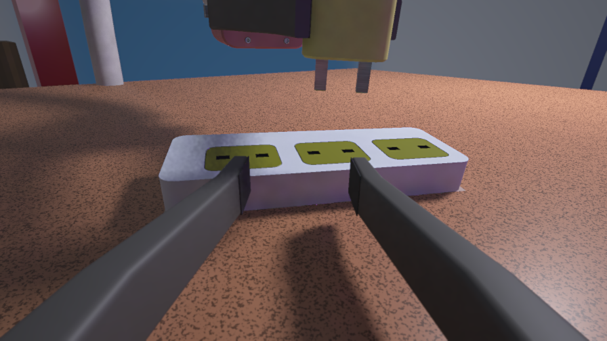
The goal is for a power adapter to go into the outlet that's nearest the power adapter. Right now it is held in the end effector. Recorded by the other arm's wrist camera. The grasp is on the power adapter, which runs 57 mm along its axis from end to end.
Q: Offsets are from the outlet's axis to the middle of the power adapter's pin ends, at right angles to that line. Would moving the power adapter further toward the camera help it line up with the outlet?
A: No
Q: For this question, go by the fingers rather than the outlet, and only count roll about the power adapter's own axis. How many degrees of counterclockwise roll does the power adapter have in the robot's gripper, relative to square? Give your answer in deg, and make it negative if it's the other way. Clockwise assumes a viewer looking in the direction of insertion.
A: -27
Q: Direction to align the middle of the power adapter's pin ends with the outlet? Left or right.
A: Left
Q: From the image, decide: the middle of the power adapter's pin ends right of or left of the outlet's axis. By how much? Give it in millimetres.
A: Right, 2.0 mm
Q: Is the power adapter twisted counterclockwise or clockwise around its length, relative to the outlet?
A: Clockwise
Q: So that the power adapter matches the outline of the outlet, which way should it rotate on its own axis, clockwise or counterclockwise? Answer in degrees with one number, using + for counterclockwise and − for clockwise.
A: +17
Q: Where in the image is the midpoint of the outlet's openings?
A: (331, 151)
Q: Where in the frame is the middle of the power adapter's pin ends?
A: (340, 91)
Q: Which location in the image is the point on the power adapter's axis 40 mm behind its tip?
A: (349, 6)
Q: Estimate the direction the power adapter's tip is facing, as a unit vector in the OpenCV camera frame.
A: [-0.05, 0.89, 0.45]
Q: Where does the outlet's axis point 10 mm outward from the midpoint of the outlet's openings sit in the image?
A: (332, 136)
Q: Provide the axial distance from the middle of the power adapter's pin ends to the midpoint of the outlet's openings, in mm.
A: 38.1 mm
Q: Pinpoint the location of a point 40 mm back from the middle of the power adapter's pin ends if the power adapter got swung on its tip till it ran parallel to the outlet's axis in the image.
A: (349, 6)
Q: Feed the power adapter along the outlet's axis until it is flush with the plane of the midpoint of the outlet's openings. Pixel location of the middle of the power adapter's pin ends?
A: (334, 156)
